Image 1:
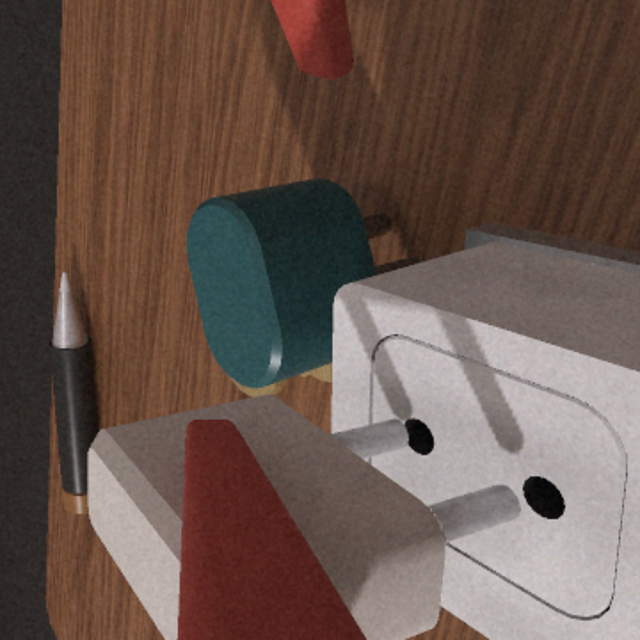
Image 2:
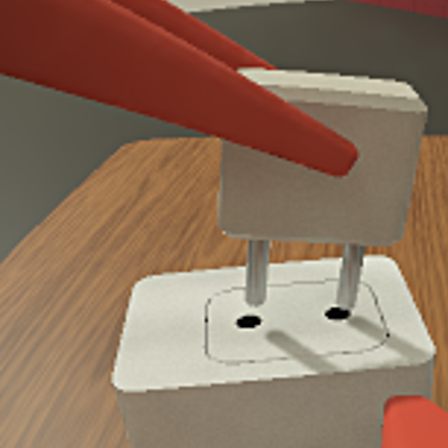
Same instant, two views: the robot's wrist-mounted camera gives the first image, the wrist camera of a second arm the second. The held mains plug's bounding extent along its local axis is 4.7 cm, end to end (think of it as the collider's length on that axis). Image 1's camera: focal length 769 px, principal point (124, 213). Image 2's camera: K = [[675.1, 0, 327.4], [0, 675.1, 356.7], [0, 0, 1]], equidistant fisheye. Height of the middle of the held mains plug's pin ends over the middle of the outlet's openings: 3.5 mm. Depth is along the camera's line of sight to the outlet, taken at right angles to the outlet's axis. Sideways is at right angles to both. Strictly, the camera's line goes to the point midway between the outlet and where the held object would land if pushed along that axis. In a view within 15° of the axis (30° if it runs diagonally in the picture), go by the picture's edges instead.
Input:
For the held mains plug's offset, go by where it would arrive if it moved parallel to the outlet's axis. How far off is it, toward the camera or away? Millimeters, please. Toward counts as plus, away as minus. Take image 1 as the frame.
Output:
-0.7 mm
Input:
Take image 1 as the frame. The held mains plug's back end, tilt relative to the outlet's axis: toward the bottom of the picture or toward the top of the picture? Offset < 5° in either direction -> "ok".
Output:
up
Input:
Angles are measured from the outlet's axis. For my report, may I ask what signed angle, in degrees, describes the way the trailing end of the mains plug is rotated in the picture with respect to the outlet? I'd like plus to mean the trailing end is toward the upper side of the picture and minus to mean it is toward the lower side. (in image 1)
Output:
+8°
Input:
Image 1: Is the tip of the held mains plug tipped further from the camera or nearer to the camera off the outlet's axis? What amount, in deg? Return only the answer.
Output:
nearer, 4°
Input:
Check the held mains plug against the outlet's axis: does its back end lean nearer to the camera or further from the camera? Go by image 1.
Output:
further
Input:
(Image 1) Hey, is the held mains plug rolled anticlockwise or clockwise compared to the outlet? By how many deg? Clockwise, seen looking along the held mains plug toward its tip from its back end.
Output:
clockwise, 1°
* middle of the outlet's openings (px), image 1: (476, 464)
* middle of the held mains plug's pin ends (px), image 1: (450, 464)
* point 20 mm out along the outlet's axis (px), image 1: (377, 516)
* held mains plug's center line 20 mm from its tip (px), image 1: (332, 497)
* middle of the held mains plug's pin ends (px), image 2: (300, 304)
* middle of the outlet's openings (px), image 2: (293, 317)
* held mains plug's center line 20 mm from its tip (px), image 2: (310, 217)
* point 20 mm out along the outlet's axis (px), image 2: (288, 231)
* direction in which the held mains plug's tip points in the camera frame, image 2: [-0.12, 0.79, 0.60]
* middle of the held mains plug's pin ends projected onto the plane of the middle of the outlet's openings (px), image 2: (301, 318)
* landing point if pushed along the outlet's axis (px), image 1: (466, 456)
